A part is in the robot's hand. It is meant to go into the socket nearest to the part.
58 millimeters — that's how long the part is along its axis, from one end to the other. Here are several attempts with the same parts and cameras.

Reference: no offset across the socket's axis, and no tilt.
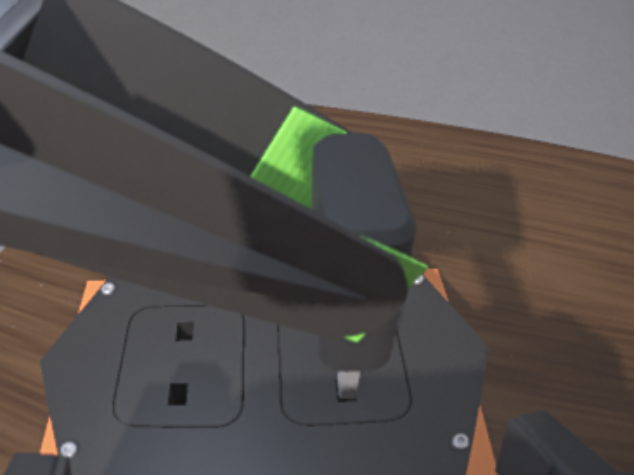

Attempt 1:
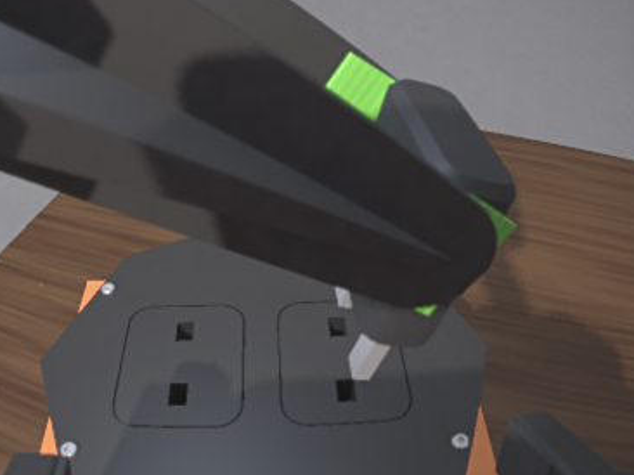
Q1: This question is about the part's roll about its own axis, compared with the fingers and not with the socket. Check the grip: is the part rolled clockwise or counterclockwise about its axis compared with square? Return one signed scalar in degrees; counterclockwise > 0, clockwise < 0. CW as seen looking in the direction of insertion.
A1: 0
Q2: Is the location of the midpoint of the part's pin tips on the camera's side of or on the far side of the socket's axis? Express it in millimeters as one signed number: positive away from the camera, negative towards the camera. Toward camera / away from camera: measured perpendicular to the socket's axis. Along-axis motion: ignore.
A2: -6.1
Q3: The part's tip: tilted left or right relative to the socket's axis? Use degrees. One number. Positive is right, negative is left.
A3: -15
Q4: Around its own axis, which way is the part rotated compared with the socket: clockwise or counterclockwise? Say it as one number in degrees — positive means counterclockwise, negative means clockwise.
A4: +2
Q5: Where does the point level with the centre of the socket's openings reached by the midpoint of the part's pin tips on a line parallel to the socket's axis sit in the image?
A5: (344, 375)

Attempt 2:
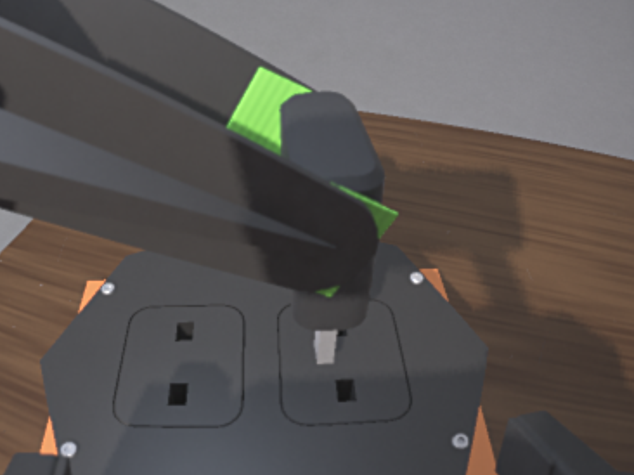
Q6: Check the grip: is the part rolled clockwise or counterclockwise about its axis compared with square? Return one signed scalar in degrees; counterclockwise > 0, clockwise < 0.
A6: 0
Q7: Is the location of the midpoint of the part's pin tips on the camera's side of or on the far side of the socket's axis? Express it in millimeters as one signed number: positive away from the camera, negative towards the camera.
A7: +4.5
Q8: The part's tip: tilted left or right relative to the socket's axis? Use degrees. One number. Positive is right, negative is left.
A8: 0
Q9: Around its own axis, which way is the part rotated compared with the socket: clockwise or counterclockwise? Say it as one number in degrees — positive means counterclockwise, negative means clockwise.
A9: +2
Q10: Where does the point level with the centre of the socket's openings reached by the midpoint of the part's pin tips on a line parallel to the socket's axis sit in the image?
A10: (316, 342)

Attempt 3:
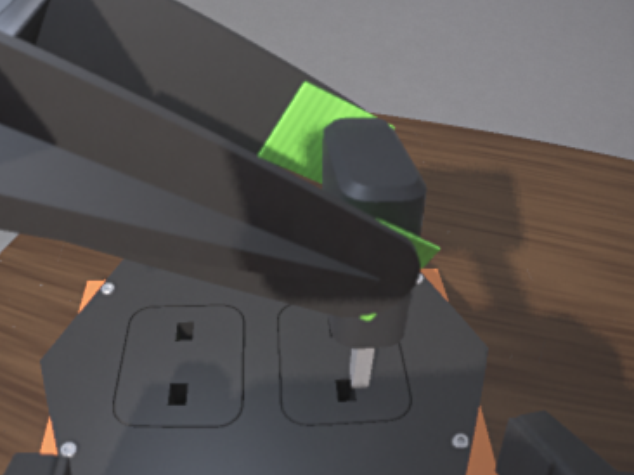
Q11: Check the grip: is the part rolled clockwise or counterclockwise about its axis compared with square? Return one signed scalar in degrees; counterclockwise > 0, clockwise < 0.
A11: 0
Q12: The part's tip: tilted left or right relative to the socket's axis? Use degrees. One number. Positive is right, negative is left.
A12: +1
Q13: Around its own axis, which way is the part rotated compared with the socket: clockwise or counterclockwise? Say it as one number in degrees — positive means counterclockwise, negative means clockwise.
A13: 0
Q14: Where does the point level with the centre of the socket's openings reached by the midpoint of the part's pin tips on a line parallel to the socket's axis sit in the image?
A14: (352, 356)

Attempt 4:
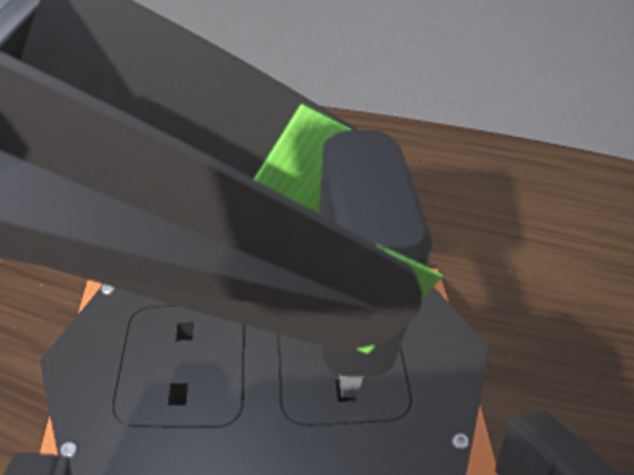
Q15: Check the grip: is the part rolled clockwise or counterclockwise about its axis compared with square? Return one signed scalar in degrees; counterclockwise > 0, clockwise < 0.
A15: 0
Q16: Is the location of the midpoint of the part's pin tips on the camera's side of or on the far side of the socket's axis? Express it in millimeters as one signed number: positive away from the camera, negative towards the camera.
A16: -0.1
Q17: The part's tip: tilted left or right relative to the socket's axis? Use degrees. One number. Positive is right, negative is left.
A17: -2
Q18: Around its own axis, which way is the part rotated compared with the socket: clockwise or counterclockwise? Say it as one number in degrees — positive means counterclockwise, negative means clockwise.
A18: 0
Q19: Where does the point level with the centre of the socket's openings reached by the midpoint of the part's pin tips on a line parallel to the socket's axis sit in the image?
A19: (343, 357)

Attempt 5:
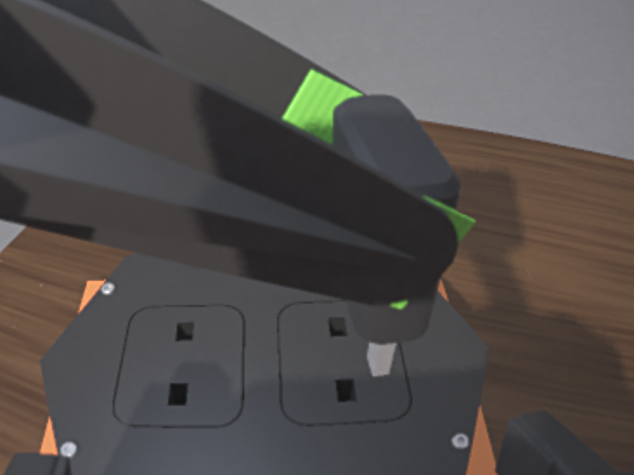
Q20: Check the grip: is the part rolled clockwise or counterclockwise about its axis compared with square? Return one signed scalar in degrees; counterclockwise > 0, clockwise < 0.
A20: 0
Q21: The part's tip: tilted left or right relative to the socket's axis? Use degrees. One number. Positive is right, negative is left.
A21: 0
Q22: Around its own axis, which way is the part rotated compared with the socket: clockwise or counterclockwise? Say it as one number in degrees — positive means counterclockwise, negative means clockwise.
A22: +6
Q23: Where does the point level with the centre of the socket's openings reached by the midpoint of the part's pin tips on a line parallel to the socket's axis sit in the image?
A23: (362, 356)
